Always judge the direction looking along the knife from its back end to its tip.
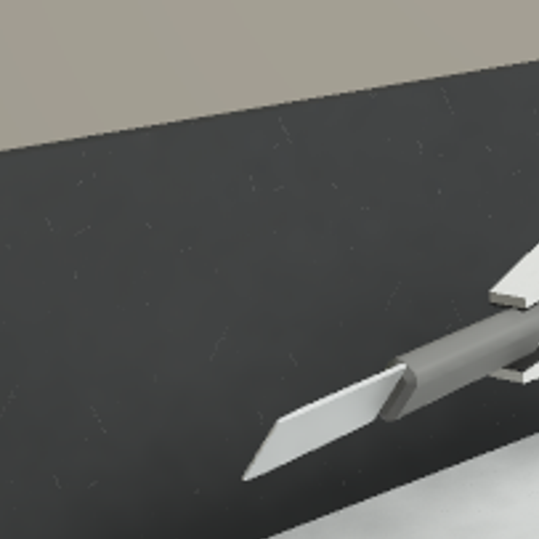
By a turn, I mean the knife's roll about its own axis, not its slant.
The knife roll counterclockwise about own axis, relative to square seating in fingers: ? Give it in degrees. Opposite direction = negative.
31
